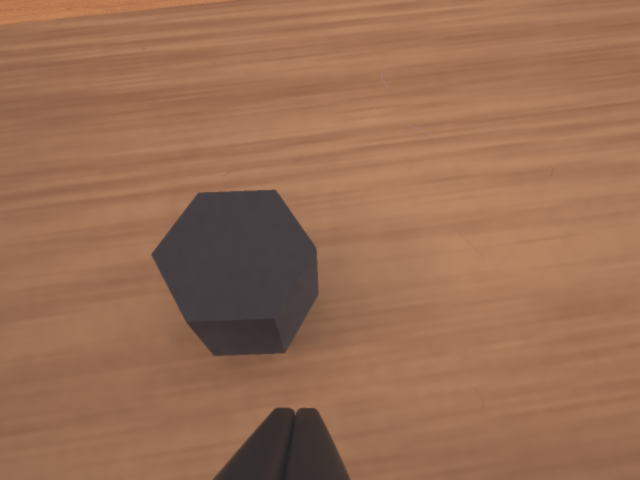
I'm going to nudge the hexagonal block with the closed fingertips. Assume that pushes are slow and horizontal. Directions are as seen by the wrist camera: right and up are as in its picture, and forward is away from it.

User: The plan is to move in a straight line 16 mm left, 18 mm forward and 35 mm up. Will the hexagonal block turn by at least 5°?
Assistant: No.
